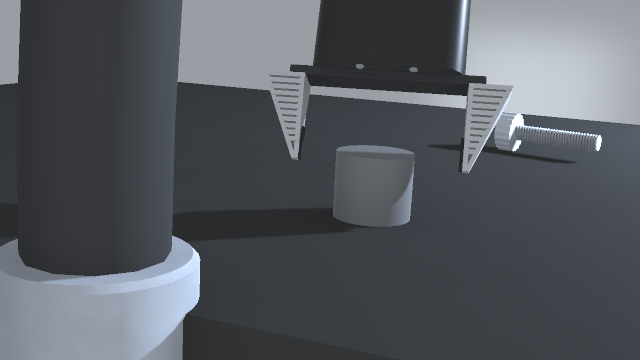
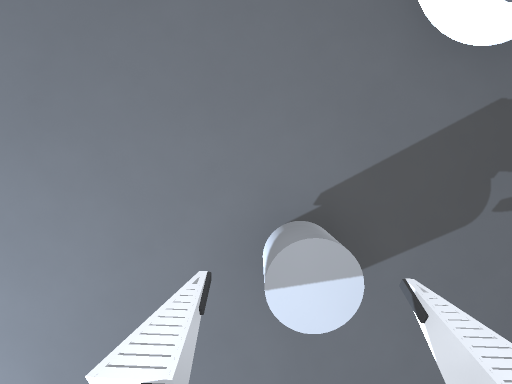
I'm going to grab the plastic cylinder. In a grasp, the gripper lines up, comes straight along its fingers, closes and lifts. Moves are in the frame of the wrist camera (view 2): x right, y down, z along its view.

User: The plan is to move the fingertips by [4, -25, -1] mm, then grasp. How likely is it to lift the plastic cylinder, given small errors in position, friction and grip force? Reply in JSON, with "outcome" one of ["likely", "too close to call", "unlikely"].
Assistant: {"outcome": "unlikely"}
